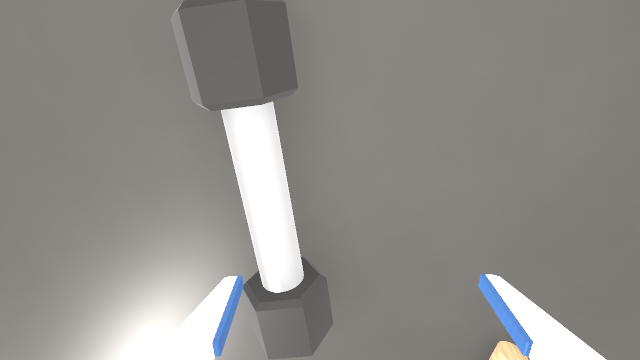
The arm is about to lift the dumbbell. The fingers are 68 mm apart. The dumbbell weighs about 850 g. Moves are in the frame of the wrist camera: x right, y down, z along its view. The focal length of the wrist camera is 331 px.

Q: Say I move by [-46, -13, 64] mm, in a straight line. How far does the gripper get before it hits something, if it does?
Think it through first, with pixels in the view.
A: Path of the gripper's tip: [360, 280] to [248, 212]
Height above the table: 97 mm to 33 mm
Nothing is in the way.
Answer: All the way

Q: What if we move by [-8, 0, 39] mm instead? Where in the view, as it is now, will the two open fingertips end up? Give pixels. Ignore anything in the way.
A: [245, 251] and [413, 250]

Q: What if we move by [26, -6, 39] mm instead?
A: [329, 238] and [497, 236]

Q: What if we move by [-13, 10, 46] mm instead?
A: [237, 272] and [395, 271]

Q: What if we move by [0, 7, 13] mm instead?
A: [252, 290] and [459, 289]

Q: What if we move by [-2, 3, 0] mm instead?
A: [235, 291] and [470, 290]

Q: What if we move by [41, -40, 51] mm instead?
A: [363, 155] and [517, 153]

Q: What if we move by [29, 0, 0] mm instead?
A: [343, 280] and [579, 279]
